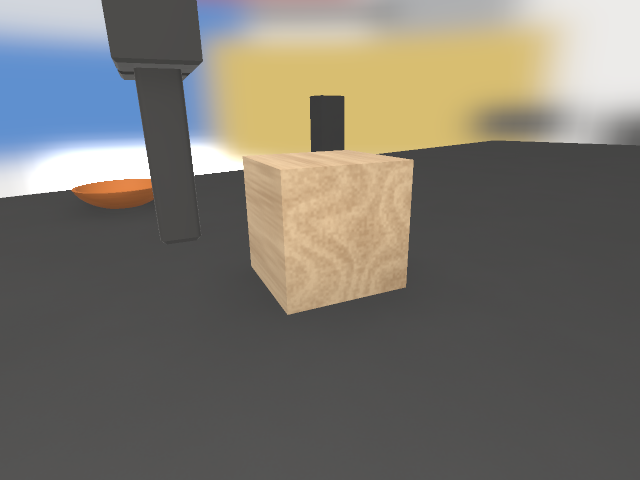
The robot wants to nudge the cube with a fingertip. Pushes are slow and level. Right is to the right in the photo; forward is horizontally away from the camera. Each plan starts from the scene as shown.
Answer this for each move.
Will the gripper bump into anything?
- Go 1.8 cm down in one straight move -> No.
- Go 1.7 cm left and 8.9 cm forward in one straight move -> No.
